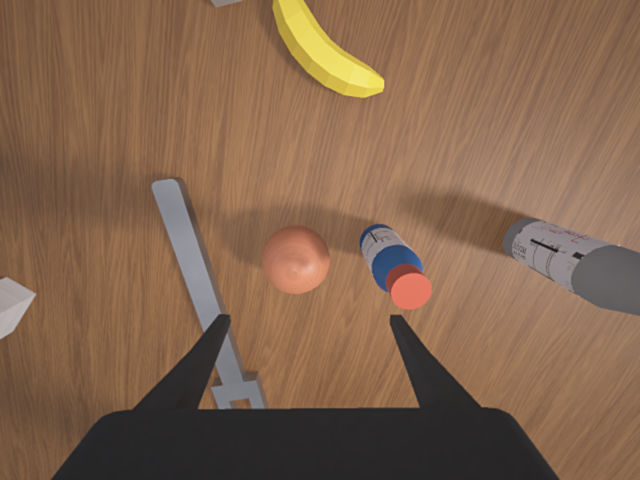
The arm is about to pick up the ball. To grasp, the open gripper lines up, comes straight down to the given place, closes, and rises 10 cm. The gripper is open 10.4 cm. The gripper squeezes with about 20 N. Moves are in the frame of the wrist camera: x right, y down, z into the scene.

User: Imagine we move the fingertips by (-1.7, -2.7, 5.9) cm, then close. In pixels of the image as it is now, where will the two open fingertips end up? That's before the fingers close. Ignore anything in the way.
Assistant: (232, 267) and (353, 268)

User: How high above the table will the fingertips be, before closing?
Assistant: 5.3 cm

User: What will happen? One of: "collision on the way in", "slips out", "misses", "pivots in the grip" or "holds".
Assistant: slips out

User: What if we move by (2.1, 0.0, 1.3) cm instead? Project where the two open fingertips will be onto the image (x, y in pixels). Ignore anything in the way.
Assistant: (267, 312) and (415, 313)

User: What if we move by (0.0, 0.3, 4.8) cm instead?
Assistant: (249, 305) and (375, 305)

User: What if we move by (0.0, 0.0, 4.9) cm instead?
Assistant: (249, 301) and (375, 301)

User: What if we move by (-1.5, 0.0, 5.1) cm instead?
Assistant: (231, 301) and (356, 301)
